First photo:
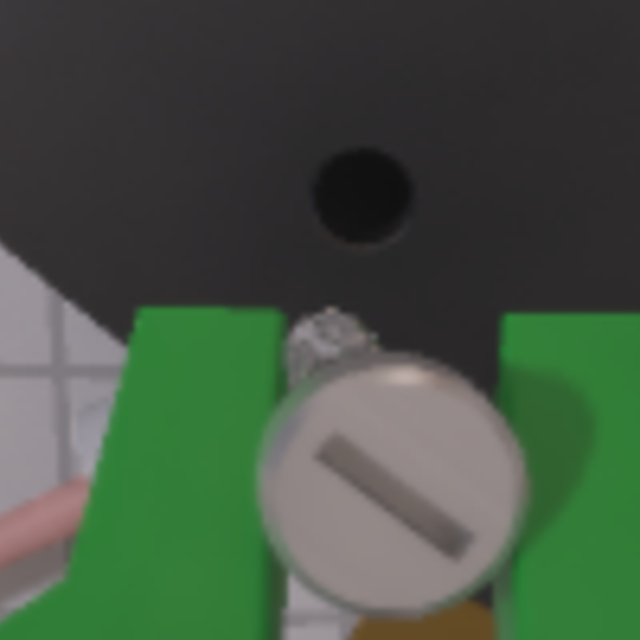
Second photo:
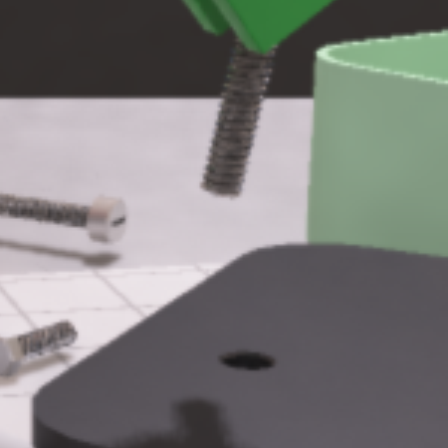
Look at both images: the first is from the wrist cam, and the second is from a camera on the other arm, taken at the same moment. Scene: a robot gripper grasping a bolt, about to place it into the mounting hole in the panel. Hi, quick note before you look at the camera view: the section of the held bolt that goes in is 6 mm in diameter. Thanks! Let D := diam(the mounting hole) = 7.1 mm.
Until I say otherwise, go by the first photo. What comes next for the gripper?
Swing the bolt's tail end 5 deg left and 9 deg toward the bottom of the picture, pivoting on its tip. Shift the bolt 2 mm right and 5 mm toward the top of the picture. Then push it straight in.
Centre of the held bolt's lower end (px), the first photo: [329, 355]
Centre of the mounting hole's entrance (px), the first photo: [361, 200]
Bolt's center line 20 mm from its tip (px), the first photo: [353, 407]
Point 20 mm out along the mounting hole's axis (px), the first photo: [358, 269]
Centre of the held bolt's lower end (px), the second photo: [220, 191]
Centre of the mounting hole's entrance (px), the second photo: [247, 360]
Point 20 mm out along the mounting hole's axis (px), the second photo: [254, 222]
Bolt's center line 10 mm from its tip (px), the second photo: [236, 121]
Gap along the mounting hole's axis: 24 mm
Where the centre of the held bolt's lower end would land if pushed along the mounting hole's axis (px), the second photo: [212, 358]
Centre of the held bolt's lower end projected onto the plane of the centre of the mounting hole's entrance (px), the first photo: [338, 259]
